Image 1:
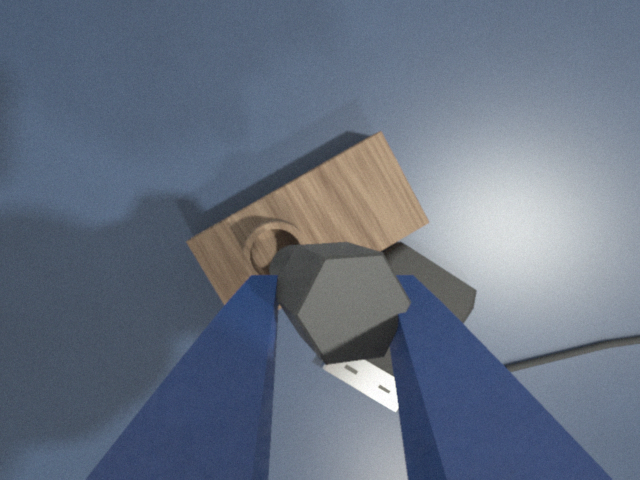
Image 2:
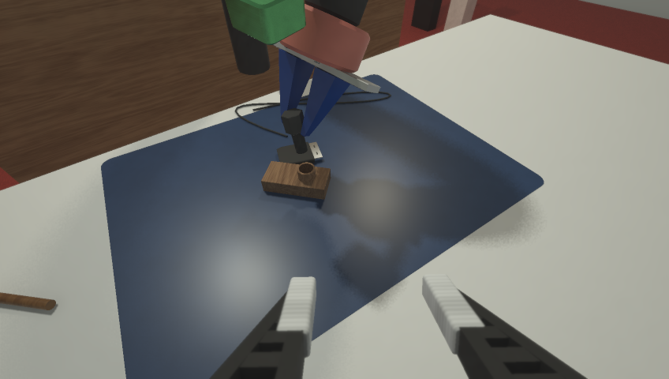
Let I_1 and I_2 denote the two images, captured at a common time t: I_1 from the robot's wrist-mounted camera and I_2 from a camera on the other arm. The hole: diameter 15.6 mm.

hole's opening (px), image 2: [306, 168]
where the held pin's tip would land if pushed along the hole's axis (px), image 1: [289, 256]
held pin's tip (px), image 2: [301, 150]
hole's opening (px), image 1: [276, 255]
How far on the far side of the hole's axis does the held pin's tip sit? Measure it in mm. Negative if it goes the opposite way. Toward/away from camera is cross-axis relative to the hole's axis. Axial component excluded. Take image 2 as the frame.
+3.2
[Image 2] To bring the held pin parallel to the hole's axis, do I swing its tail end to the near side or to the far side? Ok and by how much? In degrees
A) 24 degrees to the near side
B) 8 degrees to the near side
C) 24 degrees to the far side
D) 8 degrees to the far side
B
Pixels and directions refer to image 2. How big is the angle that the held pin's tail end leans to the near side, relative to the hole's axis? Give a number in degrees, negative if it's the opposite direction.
-8
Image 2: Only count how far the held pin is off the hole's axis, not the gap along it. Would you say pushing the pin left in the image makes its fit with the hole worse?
Yes
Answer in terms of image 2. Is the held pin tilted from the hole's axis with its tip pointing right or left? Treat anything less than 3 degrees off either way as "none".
right
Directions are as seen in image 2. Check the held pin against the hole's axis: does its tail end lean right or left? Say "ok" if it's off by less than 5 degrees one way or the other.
left
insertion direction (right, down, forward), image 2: [0.01, 0.68, 0.74]
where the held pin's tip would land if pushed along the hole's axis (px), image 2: [303, 166]
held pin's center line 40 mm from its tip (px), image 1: [350, 305]
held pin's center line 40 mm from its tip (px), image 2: [292, 115]
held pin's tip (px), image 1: [293, 269]
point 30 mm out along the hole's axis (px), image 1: [278, 273]
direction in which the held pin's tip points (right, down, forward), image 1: [-0.28, -0.09, 0.96]
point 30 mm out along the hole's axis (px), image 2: [303, 146]
